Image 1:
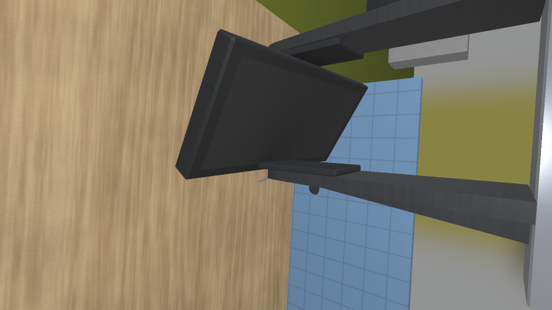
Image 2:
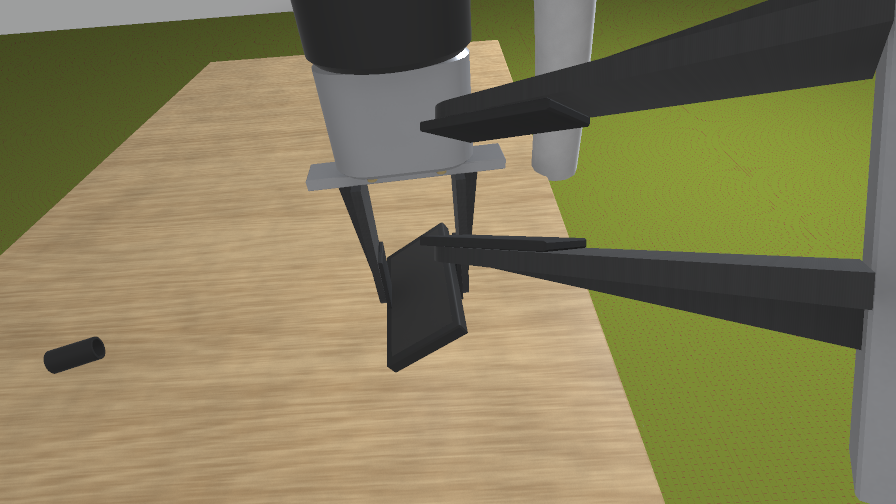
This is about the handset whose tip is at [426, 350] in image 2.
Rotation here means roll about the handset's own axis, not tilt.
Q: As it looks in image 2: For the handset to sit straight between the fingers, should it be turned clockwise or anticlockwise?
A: Clockwise
